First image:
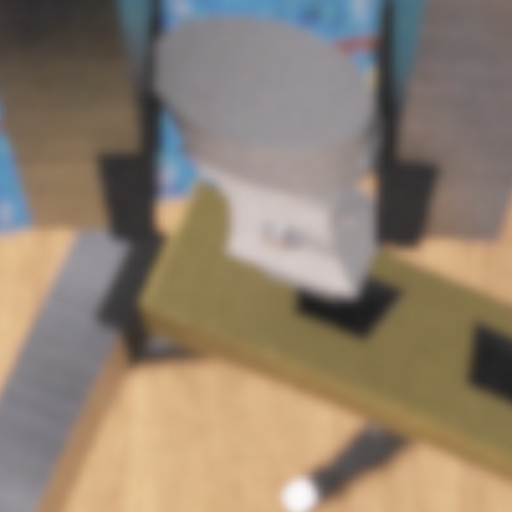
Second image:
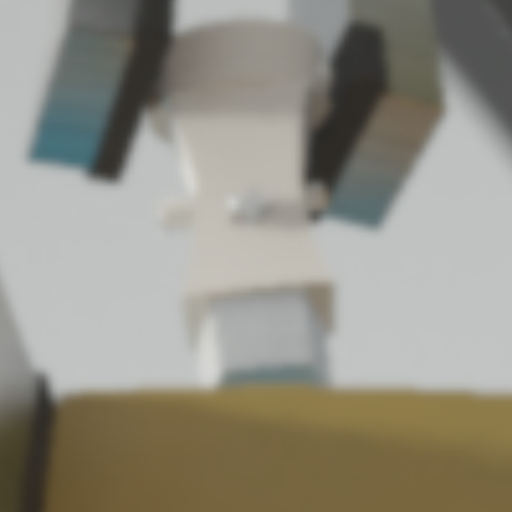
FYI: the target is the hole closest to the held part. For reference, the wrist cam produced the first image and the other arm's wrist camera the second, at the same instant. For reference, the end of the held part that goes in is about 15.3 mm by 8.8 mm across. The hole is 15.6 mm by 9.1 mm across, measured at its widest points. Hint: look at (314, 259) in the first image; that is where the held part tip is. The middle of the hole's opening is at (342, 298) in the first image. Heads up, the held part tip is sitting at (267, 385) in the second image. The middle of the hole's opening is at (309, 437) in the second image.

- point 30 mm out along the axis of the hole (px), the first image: (355, 243)
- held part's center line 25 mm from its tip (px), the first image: (296, 197)
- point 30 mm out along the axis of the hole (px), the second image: (320, 240)
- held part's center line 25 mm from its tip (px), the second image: (251, 230)
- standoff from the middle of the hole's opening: 8 mm
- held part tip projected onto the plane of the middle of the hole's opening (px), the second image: (263, 444)
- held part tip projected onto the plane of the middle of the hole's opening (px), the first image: (312, 274)
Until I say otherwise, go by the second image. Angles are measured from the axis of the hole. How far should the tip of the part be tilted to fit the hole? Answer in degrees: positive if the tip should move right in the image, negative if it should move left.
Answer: -8°
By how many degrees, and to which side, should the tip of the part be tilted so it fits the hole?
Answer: 8° to the left
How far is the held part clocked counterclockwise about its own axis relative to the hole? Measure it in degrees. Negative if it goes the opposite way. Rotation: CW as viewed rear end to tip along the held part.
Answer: 0
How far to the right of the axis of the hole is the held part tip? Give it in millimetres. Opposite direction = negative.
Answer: -5
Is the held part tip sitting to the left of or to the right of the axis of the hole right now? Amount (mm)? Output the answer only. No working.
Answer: left, 5 mm
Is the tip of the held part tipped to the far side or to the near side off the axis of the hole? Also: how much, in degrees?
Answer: near side, 1 degree
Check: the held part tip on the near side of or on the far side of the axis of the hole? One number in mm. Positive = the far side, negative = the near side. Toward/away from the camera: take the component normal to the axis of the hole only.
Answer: 2
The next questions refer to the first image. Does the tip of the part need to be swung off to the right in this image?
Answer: No.
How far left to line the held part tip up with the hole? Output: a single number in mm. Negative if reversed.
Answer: -4
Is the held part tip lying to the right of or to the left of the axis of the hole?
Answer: left
